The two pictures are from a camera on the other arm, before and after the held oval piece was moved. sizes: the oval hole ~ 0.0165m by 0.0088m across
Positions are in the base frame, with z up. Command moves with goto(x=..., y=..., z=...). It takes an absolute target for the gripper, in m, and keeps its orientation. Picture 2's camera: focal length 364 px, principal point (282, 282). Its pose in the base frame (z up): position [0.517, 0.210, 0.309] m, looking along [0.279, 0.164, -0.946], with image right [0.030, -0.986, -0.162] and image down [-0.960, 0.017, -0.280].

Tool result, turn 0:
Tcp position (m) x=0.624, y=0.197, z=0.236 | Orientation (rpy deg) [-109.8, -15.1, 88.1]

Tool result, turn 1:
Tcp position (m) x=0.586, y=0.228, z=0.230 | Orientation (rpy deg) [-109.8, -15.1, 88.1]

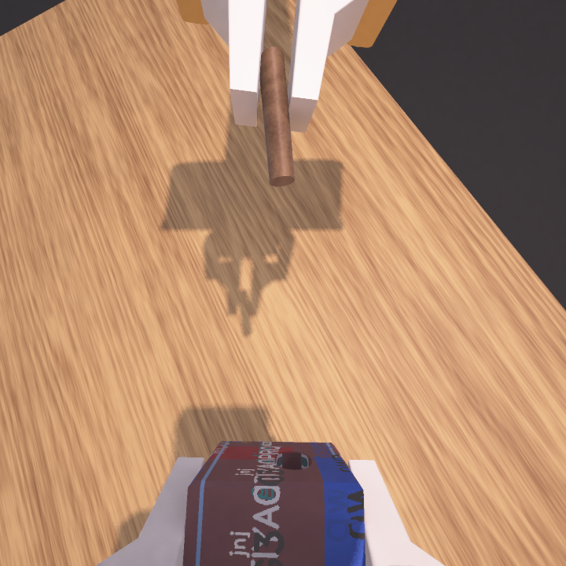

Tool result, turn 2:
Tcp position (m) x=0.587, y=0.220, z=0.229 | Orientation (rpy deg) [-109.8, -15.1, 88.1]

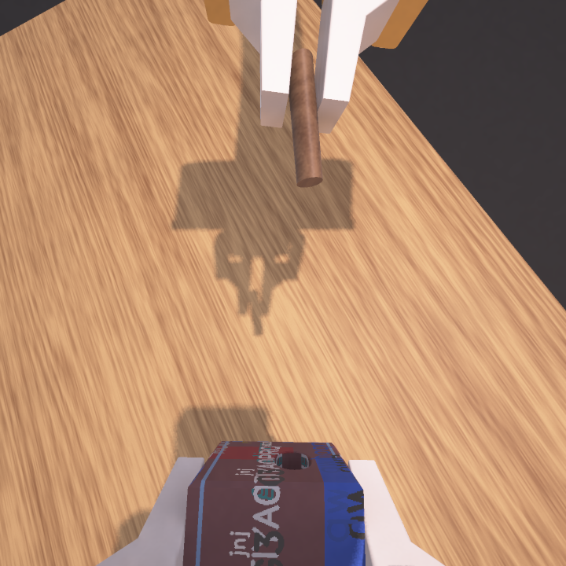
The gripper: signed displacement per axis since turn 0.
x=-0.037, y=0.023, z=-0.007
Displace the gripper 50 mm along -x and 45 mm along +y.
goto(x=0.537, y=0.265, z=0.229)
